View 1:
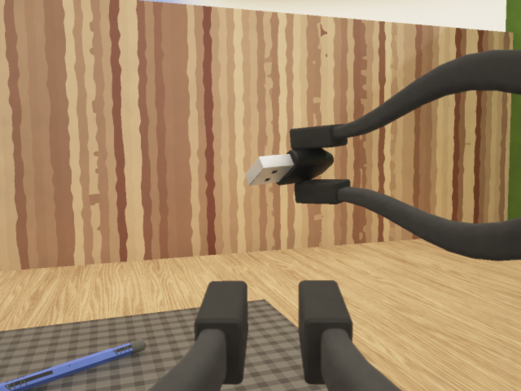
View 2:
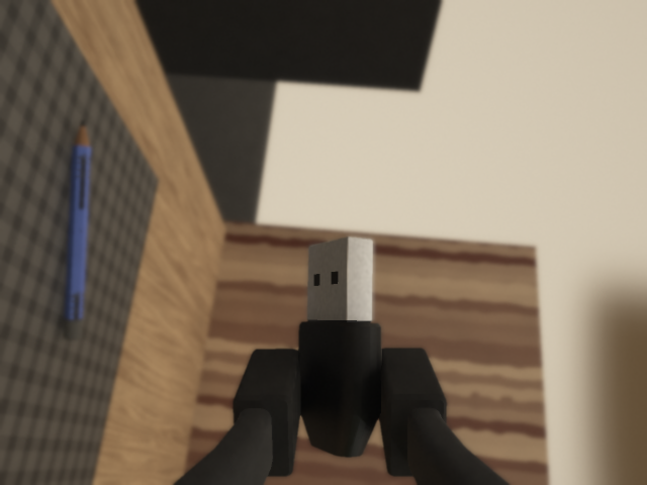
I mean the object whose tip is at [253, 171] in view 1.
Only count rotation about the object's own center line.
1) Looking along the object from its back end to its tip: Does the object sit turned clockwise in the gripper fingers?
Yes
